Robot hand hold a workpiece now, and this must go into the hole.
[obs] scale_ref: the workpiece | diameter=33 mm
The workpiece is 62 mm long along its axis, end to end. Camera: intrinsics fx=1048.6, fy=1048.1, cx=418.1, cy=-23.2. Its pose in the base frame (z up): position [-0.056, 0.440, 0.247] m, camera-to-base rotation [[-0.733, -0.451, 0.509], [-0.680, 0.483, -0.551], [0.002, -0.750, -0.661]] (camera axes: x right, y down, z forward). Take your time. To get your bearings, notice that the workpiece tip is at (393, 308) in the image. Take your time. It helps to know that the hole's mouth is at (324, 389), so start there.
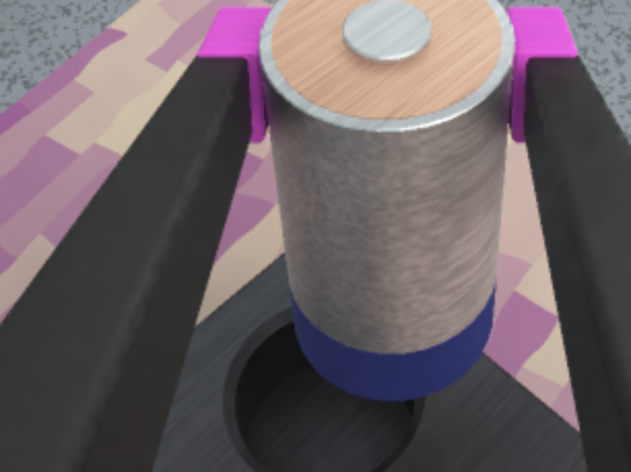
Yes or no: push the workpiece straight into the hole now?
No. Swing the workpiece's top 2° toward the viewer, pivoting on its bottom. Shift the workpiece 13.0 mm to the left and 2.9 mm away from the viewer. Then push it straight in.
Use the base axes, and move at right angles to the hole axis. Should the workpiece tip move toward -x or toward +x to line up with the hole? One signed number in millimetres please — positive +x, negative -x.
10.7
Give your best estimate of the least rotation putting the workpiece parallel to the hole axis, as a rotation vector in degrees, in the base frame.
[-2, -2, 0]
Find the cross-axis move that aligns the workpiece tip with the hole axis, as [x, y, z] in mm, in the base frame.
[10.7, 7.9, 0.0]
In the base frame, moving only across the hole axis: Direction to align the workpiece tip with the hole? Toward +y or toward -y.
+y
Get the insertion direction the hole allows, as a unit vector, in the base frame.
[0.00, 0.00, -1.00]
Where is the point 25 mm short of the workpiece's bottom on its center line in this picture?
(391, 212)
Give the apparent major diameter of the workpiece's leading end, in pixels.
199
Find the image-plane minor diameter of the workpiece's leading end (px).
173
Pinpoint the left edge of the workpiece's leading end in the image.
(294, 318)
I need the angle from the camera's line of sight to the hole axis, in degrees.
28
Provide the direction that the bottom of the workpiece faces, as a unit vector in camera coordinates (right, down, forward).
[0.00, 0.78, 0.63]
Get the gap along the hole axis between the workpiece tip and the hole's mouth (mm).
30.1
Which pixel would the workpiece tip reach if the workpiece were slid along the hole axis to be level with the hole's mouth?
(396, 396)
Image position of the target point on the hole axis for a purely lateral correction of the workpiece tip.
(314, 300)
